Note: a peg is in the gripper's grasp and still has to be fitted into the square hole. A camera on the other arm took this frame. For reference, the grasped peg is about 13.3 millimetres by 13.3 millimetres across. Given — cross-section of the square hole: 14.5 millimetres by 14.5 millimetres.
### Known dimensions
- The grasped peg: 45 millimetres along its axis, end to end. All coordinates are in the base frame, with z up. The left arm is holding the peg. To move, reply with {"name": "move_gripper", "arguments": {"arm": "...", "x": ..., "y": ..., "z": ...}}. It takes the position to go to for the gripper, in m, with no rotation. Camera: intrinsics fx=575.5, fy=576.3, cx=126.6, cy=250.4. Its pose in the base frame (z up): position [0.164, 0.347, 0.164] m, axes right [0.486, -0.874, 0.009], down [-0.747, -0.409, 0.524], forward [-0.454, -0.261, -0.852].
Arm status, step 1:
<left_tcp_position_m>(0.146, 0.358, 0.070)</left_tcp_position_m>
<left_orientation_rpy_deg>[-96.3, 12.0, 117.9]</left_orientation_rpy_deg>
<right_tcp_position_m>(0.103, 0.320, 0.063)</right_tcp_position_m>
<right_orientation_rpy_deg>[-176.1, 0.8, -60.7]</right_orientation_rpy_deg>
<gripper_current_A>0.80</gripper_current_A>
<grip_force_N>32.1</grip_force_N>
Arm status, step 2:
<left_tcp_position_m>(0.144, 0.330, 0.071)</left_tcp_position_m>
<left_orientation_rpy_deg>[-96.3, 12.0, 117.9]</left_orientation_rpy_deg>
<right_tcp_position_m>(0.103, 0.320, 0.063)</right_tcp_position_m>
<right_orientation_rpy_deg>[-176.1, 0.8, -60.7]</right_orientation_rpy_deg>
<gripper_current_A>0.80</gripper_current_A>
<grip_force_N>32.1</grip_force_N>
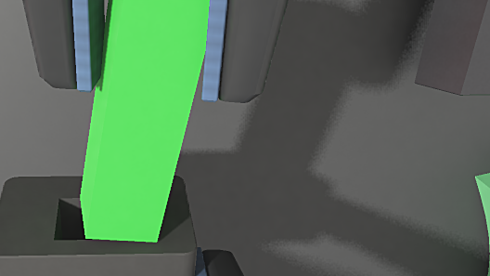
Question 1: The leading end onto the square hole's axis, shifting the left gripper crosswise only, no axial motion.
{"name": "move_gripper", "arguments": {"arm": "left", "x": 0.142, "y": 0.334, "z": 0.068}}

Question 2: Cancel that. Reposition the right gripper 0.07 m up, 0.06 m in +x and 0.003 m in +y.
{"name": "move_gripper", "arguments": {"arm": "right", "x": 0.163, "y": 0.323, "z": 0.133}}

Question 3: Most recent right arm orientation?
[-176.1, 0.8, -60.7]
